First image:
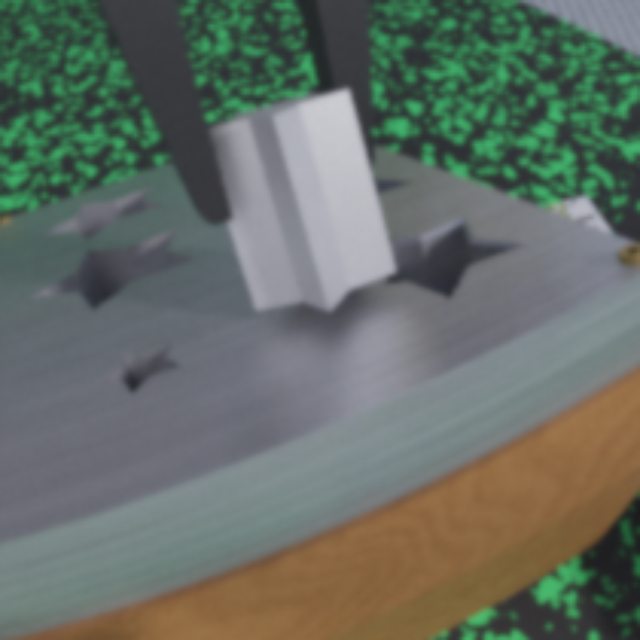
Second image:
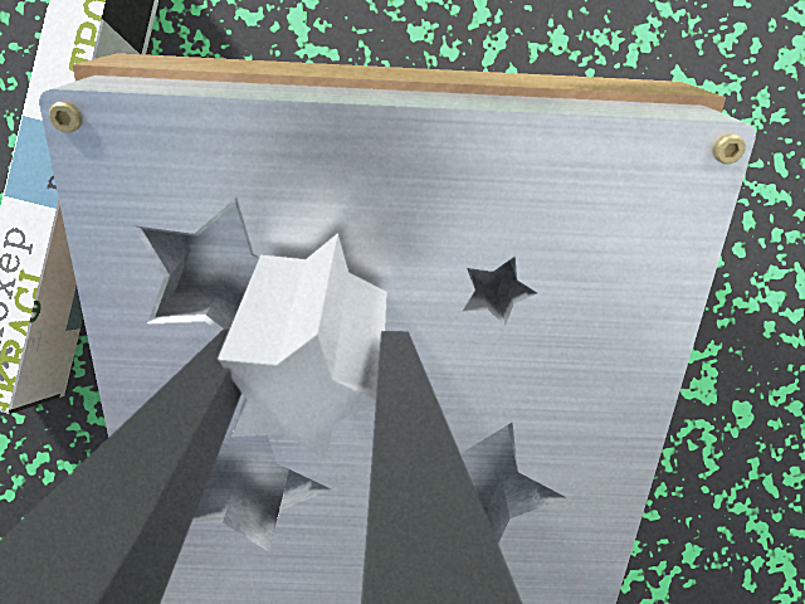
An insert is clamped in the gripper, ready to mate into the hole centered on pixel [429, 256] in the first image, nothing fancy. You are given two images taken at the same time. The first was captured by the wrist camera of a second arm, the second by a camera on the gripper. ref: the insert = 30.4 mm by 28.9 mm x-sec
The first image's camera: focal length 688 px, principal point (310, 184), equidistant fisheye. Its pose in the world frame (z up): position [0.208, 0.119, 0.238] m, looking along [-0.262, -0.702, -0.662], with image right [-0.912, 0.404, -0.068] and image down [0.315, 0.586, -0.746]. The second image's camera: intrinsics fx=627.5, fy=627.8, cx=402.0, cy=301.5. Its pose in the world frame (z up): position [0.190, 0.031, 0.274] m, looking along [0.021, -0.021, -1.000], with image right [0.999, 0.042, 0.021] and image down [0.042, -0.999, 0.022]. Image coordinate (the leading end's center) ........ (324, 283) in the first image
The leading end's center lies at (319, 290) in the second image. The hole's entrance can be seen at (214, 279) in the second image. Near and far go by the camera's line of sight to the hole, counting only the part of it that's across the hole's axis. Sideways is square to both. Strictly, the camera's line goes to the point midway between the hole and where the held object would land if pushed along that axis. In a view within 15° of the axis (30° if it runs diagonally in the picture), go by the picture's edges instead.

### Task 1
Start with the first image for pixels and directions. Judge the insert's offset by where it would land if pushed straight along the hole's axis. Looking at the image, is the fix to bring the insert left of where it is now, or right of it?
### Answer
The fix is to bring it right.
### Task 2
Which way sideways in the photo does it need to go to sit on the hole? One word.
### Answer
right
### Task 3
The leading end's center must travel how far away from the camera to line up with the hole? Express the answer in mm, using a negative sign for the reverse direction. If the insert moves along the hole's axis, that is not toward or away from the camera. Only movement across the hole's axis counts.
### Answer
+8.5
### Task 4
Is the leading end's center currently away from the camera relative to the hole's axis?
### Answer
No
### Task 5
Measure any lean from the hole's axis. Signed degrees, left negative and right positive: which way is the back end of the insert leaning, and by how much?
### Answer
-2°
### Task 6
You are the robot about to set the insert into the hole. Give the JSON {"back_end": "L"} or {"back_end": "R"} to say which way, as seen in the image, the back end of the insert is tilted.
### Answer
{"back_end": "L"}
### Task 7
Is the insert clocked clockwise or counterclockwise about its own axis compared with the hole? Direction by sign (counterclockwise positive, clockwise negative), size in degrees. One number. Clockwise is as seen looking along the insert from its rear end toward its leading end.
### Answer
+2
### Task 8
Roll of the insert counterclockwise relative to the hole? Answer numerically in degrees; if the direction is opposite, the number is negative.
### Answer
+2
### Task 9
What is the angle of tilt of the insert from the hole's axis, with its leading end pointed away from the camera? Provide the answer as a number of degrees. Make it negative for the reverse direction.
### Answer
-5
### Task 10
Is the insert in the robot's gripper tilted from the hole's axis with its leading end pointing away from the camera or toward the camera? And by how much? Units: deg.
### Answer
Toward, 5°
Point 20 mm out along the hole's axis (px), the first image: (413, 174)
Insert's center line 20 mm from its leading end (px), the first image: (299, 196)
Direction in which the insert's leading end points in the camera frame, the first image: [0.27, 0.94, 0.21]
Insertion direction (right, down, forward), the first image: [0.24, 0.93, 0.29]
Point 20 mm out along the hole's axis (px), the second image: (189, 319)
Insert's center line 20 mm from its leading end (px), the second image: (308, 340)
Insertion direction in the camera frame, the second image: [0.00, -0.45, 0.89]
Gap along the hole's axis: 3.2 mm
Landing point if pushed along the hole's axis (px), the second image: (320, 285)
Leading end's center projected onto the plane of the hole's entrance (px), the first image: (327, 296)
